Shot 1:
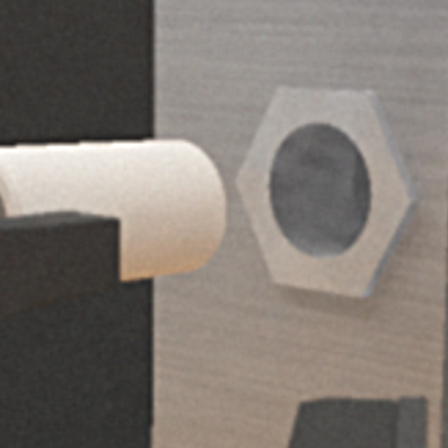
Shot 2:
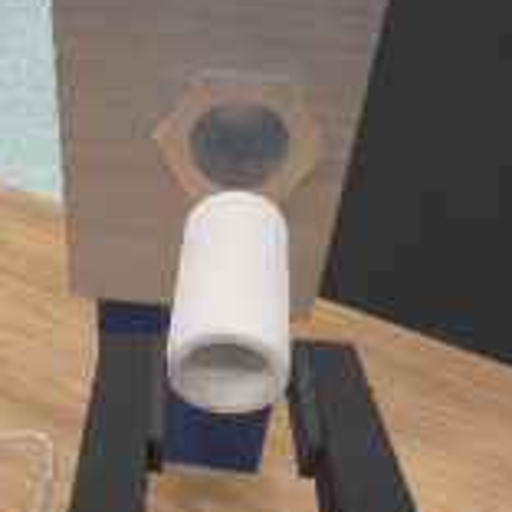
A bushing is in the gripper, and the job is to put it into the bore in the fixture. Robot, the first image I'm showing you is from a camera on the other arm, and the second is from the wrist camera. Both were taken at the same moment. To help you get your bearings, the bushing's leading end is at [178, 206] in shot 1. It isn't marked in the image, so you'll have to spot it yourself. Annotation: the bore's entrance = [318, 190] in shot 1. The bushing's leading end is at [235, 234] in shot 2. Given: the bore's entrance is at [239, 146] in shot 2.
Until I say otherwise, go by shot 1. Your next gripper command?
It's lined up and straight, so guide it straight in.
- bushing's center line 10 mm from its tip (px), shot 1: [120, 212]
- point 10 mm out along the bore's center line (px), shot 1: [272, 195]
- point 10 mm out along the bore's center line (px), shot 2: [237, 173]
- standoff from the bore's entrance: 28.3 mm
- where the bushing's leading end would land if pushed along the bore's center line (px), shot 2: [241, 148]
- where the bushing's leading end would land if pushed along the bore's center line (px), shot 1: [321, 193]
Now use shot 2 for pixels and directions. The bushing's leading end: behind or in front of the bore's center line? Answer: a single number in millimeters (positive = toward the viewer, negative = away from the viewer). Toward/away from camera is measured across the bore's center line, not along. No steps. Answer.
-0.3
